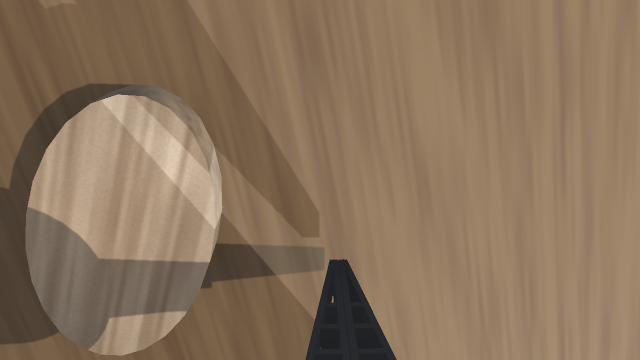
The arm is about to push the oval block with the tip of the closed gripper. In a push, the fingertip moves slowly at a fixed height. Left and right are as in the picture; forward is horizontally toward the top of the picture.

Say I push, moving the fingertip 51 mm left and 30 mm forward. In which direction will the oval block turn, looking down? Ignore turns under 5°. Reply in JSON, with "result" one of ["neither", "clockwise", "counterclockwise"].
{"result": "counterclockwise"}
